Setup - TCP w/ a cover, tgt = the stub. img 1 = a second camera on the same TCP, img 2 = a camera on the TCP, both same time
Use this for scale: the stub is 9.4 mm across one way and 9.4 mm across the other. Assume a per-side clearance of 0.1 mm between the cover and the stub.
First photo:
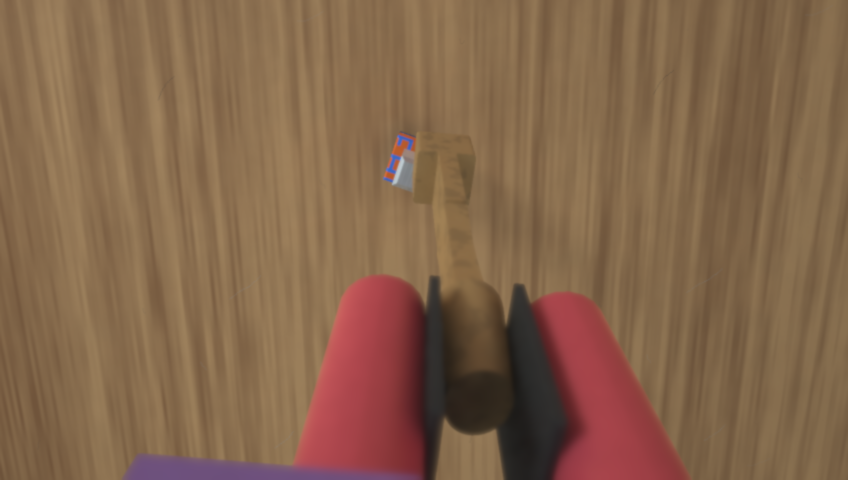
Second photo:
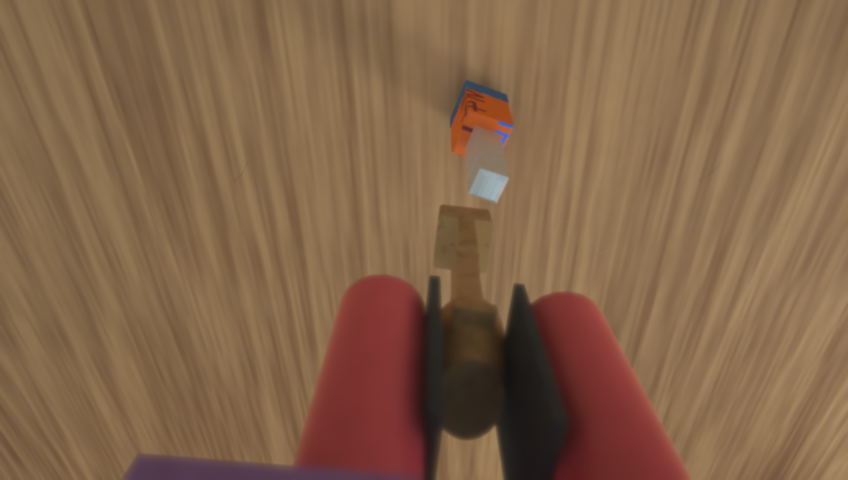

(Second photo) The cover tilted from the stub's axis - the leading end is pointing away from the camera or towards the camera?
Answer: Away
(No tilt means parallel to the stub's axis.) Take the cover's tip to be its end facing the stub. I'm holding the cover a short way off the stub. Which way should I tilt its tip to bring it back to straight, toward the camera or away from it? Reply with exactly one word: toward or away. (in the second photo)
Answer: toward
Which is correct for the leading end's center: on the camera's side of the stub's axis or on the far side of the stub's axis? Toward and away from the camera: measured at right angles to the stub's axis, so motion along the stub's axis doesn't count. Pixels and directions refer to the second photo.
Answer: Far side
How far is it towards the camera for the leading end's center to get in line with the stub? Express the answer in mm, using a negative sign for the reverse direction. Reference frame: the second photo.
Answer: 5.3
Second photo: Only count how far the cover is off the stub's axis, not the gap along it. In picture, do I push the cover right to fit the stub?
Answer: Yes
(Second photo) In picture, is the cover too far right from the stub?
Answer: No
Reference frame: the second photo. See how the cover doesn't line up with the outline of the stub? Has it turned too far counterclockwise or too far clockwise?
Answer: counterclockwise
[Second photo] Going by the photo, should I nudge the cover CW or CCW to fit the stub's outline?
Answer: Nudge it 14° CW.
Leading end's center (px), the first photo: x=440, y=158
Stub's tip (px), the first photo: x=411, y=175
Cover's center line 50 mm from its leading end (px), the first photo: x=456, y=257
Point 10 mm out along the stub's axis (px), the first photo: x=411, y=179
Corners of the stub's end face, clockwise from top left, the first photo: x=404, y=161, x=426, y=168, x=418, y=190, x=396, y=183
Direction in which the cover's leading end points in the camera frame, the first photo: [-0.03, -0.51, 0.86]
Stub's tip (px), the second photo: x=488, y=188
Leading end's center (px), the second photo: x=462, y=231
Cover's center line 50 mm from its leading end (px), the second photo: x=464, y=297
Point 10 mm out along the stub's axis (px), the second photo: x=490, y=205
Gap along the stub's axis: 13.9 mm
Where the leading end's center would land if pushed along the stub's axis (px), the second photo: x=460, y=206
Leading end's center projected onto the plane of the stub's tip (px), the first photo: x=438, y=154
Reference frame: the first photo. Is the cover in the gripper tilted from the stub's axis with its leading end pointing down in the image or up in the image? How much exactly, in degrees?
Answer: Up, 18°
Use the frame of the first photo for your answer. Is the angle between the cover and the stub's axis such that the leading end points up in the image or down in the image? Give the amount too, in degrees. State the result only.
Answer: Up, 18°
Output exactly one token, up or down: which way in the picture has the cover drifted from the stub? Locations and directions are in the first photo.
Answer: up
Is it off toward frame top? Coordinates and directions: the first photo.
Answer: Yes
